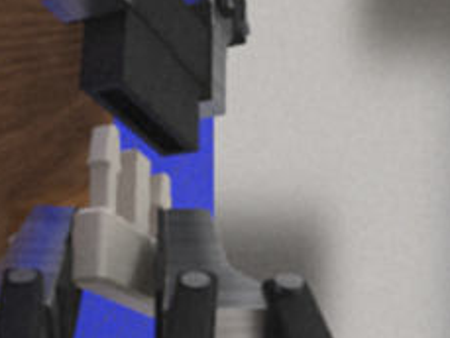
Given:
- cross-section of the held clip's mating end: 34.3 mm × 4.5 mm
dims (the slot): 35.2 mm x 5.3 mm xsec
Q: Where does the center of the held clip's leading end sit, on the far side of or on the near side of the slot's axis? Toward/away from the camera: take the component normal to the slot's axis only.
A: Near side
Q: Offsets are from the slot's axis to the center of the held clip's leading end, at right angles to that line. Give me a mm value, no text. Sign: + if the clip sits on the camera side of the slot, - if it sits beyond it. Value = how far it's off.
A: 3.8
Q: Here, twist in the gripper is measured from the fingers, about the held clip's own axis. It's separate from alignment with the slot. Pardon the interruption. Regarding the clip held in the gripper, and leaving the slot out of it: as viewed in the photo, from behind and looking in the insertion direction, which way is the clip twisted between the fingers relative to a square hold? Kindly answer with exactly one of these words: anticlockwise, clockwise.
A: anticlockwise
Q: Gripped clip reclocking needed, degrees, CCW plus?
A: -22°
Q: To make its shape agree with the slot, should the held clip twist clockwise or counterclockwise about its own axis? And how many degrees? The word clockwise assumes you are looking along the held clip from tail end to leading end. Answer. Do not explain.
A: 3° counterclockwise
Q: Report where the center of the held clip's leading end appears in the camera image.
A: x=134, y=154
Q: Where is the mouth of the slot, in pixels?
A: x=144, y=123
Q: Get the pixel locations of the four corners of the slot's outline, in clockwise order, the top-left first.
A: x=94, y=92, x=117, y=87, x=186, y=150, x=166, y=153
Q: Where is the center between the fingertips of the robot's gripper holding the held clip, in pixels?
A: x=121, y=242
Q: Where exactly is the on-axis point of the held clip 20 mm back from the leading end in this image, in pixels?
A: x=131, y=246
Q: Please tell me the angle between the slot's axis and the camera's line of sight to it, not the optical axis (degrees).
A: 65
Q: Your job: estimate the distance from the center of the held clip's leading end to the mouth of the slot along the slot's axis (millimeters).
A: 9.2
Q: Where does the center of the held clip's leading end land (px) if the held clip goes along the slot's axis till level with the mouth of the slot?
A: x=135, y=115
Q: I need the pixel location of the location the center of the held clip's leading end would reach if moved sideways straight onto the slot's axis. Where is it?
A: x=143, y=161
